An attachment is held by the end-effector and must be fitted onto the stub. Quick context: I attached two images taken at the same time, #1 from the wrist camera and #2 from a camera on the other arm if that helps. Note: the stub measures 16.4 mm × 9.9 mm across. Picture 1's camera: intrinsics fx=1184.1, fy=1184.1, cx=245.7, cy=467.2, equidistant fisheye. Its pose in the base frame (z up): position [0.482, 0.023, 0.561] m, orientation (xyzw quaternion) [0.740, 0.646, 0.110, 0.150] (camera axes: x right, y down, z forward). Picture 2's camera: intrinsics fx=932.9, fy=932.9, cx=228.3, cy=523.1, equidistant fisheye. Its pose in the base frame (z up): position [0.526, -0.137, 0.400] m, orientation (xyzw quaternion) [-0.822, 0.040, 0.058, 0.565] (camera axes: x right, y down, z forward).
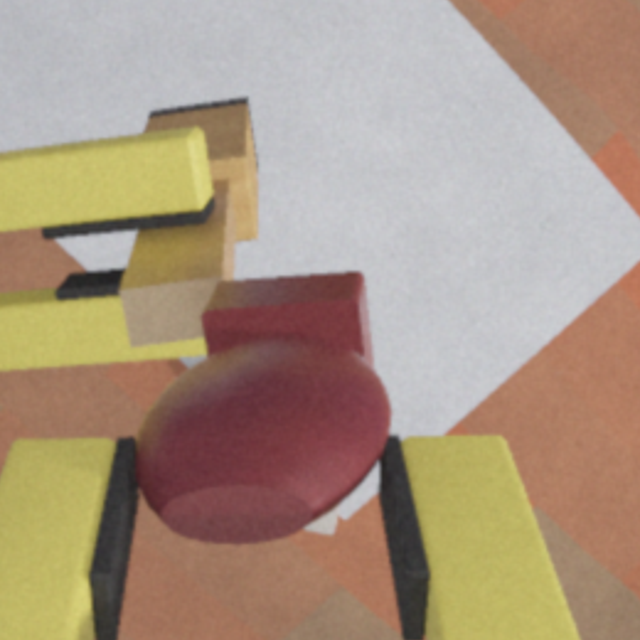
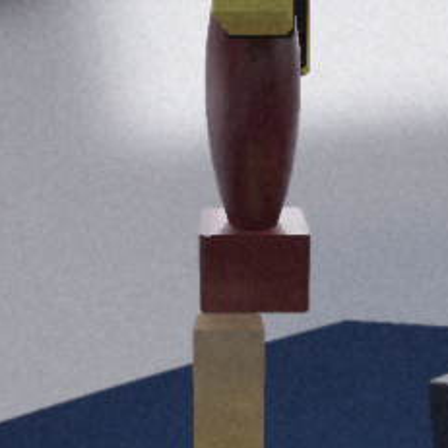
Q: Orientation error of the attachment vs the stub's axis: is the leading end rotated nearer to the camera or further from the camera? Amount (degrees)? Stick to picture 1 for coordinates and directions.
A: 1 degree nearer
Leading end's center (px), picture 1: (295, 325)
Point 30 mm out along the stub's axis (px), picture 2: (228, 117)
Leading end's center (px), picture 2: (253, 293)
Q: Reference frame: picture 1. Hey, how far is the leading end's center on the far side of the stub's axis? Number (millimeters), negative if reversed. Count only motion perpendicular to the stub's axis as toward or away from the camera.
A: 0.6
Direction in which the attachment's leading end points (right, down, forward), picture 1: [0.16, -0.49, 0.86]
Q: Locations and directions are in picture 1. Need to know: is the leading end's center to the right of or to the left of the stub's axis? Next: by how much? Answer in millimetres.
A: 18.9 mm right
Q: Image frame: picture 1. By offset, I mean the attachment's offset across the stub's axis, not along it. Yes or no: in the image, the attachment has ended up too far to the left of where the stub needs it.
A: No
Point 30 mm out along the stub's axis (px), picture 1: (162, 394)
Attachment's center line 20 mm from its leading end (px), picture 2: (252, 175)
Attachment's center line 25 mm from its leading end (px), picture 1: (273, 395)
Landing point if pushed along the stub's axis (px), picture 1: (295, 320)
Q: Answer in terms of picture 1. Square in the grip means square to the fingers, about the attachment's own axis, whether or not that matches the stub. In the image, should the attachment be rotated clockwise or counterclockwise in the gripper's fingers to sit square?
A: clockwise
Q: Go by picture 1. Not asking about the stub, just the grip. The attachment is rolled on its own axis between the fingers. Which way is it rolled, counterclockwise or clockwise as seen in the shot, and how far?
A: Counterclockwise, 7°
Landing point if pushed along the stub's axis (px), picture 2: (253, 305)
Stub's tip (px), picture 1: (175, 312)
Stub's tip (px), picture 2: (228, 321)
